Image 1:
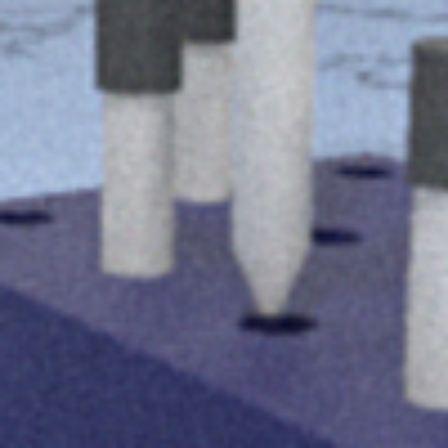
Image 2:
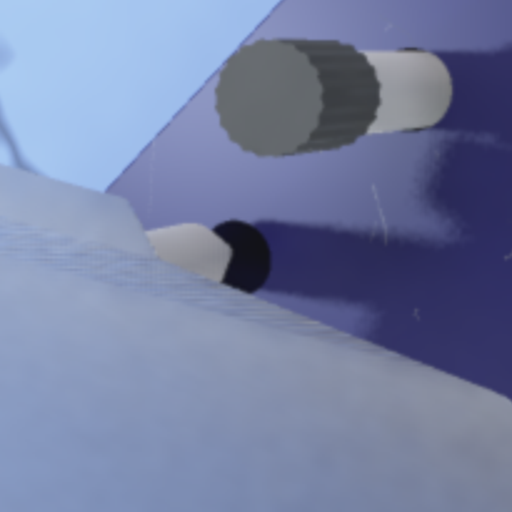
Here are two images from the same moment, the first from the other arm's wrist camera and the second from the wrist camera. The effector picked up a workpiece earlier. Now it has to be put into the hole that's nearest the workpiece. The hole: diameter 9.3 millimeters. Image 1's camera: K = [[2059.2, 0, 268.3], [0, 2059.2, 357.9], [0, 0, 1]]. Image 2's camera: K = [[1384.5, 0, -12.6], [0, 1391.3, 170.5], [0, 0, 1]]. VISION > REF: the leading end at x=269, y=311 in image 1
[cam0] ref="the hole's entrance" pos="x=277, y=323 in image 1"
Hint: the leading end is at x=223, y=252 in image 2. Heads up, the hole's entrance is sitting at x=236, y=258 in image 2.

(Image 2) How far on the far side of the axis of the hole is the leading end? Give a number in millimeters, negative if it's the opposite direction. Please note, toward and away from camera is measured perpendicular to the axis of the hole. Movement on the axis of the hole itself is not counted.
1
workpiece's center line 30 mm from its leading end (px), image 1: x=276, y=43
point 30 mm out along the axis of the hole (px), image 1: x=284, y=58
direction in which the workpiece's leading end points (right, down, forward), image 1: [-0.02, 0.95, 0.30]
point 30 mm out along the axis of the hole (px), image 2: x=103, y=292
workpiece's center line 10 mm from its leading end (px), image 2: x=182, y=262
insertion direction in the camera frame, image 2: [0.60, -0.07, 0.80]
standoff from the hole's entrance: 2 mm
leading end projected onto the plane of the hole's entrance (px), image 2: x=229, y=250
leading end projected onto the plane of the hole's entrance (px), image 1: x=268, y=325
